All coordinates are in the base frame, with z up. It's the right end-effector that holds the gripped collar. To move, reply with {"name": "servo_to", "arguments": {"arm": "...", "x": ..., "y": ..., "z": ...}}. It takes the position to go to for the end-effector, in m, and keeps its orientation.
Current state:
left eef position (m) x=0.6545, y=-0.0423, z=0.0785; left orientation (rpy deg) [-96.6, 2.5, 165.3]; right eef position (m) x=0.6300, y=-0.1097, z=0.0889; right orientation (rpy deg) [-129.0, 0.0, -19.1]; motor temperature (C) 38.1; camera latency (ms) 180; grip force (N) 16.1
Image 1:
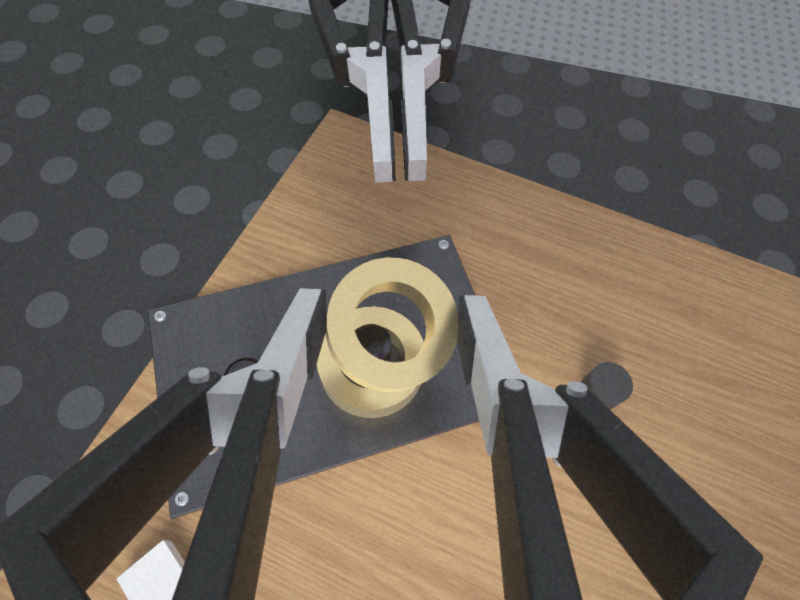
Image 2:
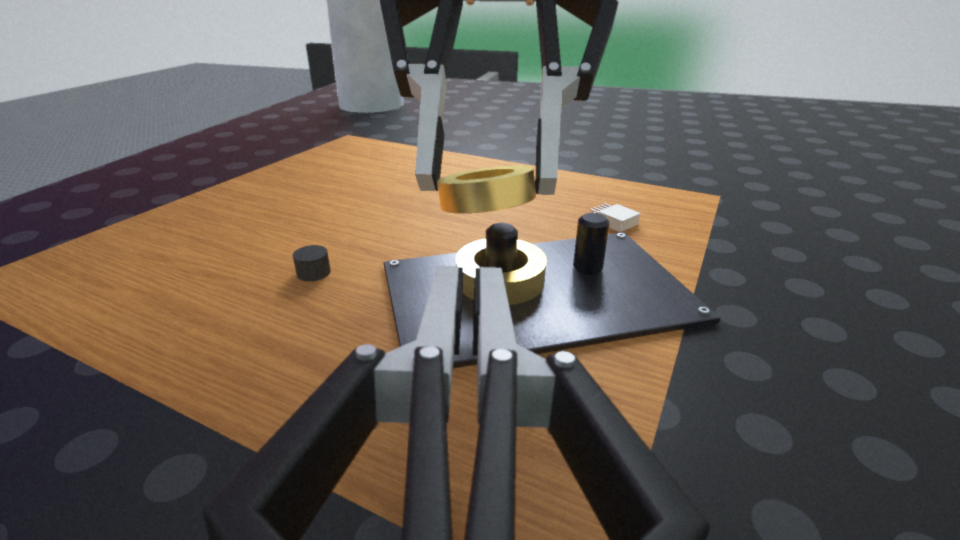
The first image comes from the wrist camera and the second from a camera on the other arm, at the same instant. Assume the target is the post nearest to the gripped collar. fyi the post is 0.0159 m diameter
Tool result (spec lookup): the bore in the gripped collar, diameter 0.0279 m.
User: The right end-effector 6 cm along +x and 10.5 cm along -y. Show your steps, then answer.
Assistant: Now at x=0.6300, y=-0.1097, z=0.0889
Move by x=0.0600, y=-0.1050, z=0.0000
x: 0.6300 + 0.0600 = 0.6900
y: -0.1097 - 0.1050 = -0.2147
z: 0.0889 + 0.0000 = 0.0889
=> {"name": "servo_to", "arguments": {"arm": "right", "x": 0.6900, "y": -0.2147, "z": 0.0889}}
